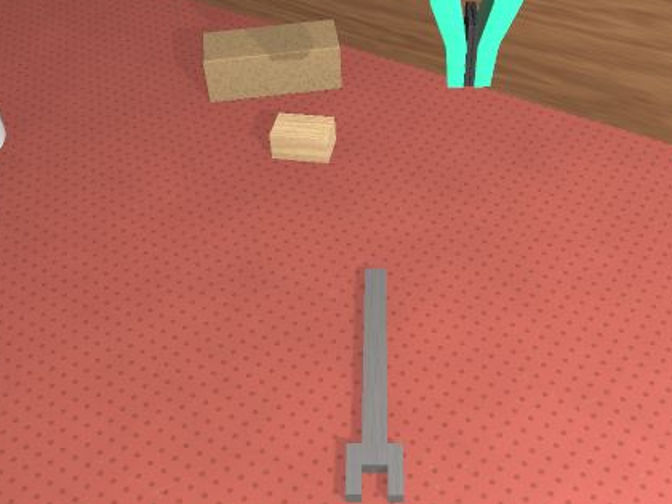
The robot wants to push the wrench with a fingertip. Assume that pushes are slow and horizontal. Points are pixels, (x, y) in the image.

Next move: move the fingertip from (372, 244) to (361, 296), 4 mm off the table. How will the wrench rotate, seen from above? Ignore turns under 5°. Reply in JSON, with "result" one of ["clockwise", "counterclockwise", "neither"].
{"result": "neither"}
